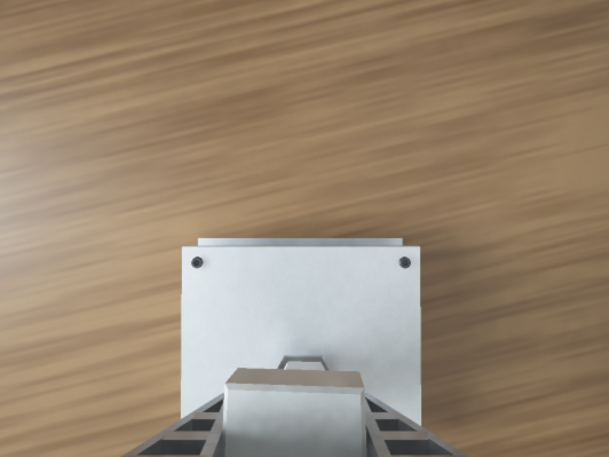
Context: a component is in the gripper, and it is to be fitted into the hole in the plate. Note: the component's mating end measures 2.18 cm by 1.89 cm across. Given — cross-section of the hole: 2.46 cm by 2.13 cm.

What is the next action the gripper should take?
Swing the component's rear end 4° right and 12° to the far side, pivoting on its tip. Shift the component 0.0028 m to the far side. Then slide it straight in.
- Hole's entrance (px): [304, 388]
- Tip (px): [304, 393]
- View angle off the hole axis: 29°
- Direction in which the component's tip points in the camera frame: [0.08, 0.23, 0.97]
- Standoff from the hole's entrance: 0.0077 m
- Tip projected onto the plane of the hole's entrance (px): [304, 380]
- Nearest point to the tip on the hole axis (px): [304, 401]
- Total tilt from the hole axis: 13°
